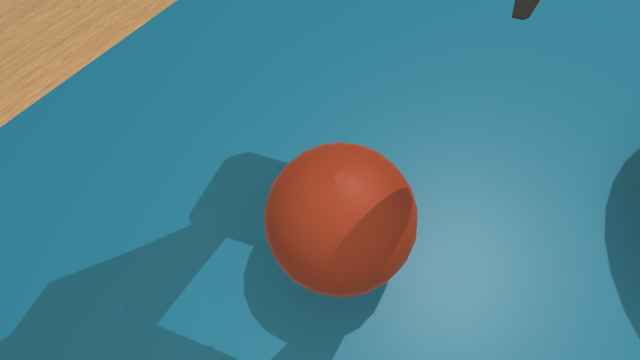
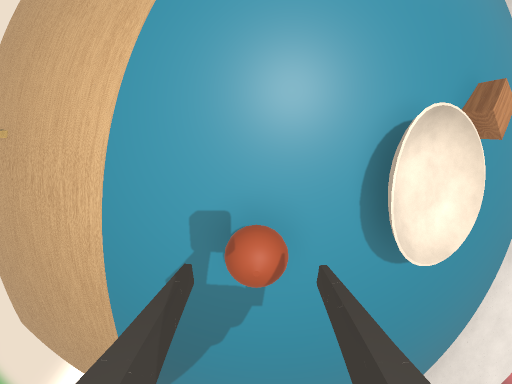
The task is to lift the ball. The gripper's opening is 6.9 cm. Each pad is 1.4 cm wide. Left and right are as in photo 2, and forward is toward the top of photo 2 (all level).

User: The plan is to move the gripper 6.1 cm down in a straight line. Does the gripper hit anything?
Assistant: No.
